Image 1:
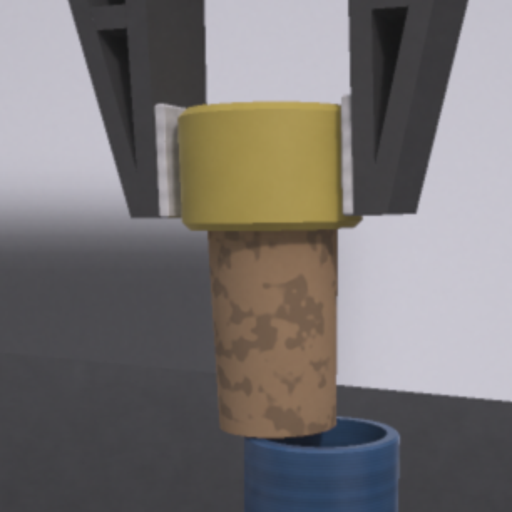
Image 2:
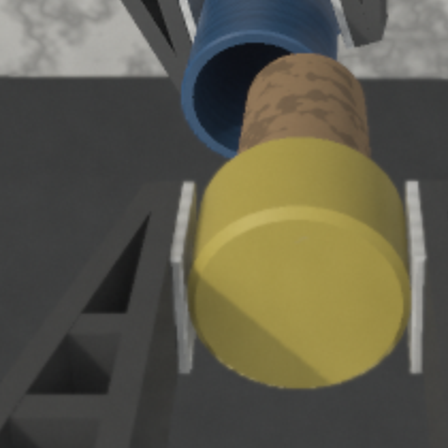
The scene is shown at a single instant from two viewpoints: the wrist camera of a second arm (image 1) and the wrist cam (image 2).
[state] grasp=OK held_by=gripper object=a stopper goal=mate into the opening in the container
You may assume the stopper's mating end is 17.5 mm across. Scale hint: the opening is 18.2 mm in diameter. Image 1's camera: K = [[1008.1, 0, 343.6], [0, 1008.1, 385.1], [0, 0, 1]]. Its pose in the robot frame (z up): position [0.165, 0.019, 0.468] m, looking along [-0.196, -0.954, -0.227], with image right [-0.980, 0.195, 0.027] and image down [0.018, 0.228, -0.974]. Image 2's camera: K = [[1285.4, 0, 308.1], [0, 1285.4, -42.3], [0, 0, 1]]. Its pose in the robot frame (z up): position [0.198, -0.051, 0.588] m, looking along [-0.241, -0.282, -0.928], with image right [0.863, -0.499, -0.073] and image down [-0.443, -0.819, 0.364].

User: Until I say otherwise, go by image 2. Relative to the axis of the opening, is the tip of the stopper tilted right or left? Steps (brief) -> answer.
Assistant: Tip at [305, 105]
30 mm back along its center line: [301, 234]
If it were straight, that would be at [294, 235]
The difference has a component of 7.0 px right
At about 8.54 px/mm, that's 7.0 / 8.54 = 0.8 mm
Its back end leans asin(0.8 / 30) = 2° that way, so its tip points left
Answer: Left
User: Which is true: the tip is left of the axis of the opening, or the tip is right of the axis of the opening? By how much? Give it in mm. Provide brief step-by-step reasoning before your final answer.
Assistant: Tip at [305, 105], opening at [257, 100]
Gap along the axis ≈ 0.4 mm
Pushed straight in, it lands at [306, 104]
Its miss has a component of 48.6 px right
Scale that way ≈ 7.21 px/mm
Offset = 48.6 / 7.21 = 6.7 mm
Answer: Right, 6.7 mm
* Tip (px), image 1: [278, 424]
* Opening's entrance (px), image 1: [322, 431]
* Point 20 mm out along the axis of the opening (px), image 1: [323, 287]
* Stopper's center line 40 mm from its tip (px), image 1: [270, 132]
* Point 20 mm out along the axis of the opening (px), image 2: [244, 181]
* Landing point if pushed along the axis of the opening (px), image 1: [278, 427]
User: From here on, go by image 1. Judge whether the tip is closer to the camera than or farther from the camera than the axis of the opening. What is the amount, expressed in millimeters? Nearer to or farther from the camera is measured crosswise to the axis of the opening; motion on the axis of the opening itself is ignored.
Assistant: Farther, 2.8 mm
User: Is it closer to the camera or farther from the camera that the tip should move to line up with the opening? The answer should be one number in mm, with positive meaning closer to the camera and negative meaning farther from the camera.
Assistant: 2.8
